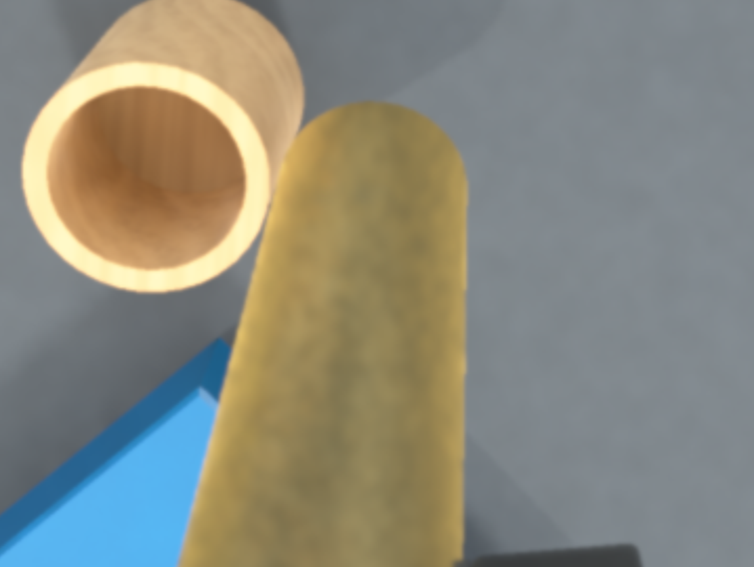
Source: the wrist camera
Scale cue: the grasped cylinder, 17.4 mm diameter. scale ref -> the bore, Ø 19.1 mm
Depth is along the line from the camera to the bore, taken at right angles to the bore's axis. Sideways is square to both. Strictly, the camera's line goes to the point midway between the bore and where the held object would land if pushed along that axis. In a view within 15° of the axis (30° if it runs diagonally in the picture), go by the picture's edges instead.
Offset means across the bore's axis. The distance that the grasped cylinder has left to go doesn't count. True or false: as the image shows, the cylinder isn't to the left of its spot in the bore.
True
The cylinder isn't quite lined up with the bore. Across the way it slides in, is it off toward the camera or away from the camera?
toward
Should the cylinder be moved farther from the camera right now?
Yes
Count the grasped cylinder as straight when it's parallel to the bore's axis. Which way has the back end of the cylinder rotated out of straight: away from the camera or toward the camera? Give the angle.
Away from the camera, 1.7°
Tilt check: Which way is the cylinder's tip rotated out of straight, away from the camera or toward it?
The tip is rotated 1.7° toward the camera.
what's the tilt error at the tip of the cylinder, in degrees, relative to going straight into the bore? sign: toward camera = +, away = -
+1.7°
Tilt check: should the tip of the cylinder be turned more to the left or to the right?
right
